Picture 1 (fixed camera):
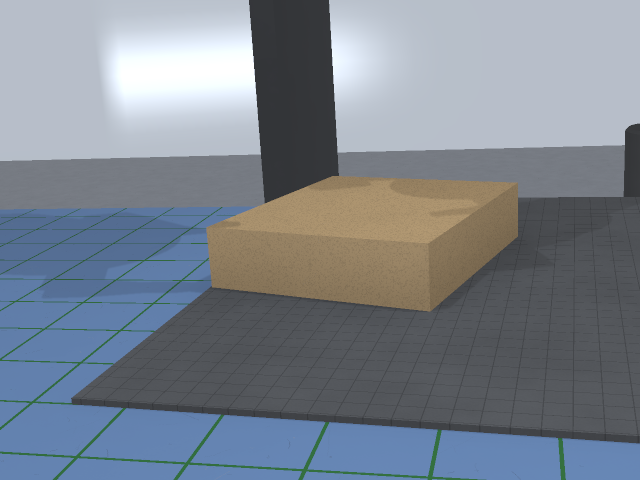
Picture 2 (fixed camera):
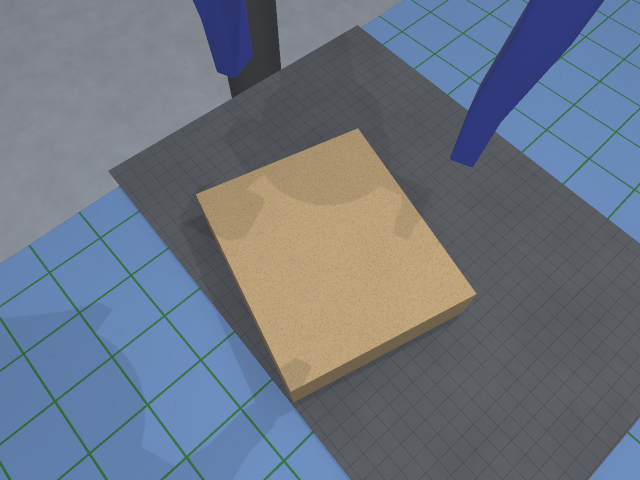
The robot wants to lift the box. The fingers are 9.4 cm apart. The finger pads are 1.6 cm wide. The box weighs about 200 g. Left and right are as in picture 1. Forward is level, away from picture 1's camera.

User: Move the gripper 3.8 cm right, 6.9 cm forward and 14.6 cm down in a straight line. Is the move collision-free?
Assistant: Yes.
